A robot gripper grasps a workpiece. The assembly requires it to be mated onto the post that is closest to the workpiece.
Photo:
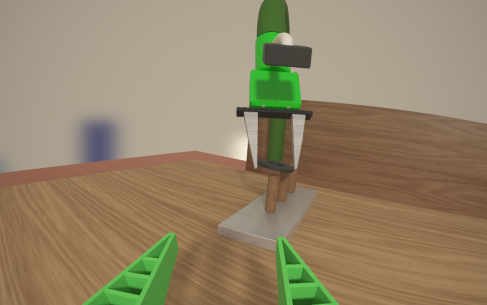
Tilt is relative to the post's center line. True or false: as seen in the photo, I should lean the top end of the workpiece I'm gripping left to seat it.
True
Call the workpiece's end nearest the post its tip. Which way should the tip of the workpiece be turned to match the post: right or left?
Right
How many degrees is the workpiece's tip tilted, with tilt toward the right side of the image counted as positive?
-7°
